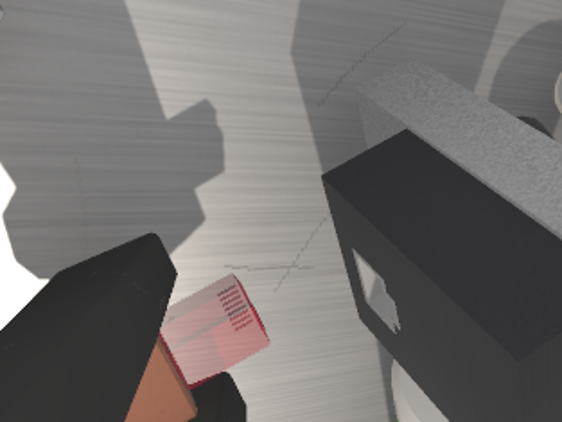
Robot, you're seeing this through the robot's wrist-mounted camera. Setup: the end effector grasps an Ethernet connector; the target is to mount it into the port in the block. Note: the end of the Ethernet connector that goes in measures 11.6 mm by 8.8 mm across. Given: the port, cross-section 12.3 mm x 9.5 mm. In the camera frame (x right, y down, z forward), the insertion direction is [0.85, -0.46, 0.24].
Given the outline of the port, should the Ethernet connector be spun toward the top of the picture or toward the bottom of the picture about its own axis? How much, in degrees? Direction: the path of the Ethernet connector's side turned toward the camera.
Down, 24°
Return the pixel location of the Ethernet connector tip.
[251, 307]
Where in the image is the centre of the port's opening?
[374, 291]
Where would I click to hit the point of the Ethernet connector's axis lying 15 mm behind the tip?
[169, 353]
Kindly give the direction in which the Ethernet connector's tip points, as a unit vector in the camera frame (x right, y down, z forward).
[0.87, -0.45, 0.20]
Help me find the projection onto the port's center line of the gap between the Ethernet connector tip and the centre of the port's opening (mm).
19.8 mm
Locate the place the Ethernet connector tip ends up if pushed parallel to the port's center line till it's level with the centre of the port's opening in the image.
[352, 248]
